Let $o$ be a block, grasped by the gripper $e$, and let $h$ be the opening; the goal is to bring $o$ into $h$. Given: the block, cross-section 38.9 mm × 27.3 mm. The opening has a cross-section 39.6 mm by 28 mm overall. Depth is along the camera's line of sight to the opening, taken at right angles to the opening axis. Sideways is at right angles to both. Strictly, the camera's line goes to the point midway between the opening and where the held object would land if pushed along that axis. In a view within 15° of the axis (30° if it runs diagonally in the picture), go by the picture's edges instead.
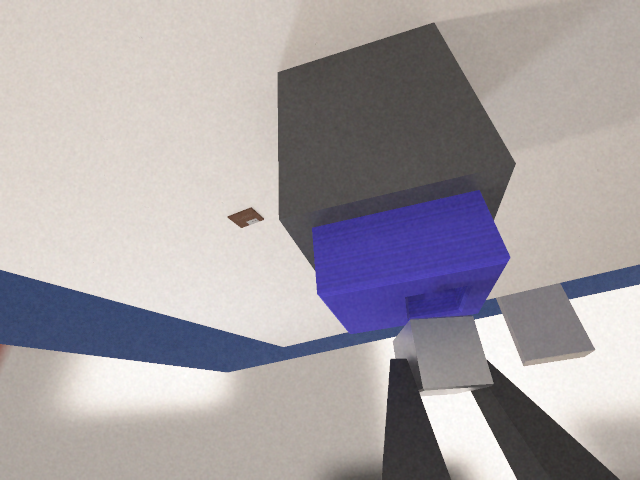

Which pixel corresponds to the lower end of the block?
(428, 328)

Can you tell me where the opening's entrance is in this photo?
(436, 305)

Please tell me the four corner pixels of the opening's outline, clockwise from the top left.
(408, 297), (469, 286), (459, 311), (410, 320)

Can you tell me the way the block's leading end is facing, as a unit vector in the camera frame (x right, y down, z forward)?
[-0.06, -0.86, 0.50]

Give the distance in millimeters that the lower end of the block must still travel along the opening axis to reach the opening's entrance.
14 mm

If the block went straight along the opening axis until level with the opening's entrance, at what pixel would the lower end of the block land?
(420, 302)

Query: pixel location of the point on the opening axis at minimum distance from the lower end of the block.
(443, 330)

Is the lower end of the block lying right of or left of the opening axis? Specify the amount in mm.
7 mm left

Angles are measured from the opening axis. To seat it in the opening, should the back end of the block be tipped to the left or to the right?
right

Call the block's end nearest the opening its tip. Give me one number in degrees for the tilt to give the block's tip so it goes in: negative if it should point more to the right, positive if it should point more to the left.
+2°

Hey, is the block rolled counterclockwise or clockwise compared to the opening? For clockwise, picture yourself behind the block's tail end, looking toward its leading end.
Clockwise

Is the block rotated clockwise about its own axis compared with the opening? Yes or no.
Yes

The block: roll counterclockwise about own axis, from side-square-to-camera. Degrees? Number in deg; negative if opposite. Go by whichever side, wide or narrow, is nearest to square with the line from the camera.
-19

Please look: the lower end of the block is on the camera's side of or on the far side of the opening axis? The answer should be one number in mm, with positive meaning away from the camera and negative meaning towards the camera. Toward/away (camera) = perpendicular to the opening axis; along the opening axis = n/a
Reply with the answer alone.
-11

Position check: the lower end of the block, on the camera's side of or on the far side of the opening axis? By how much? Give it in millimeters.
11 mm to the camera's side
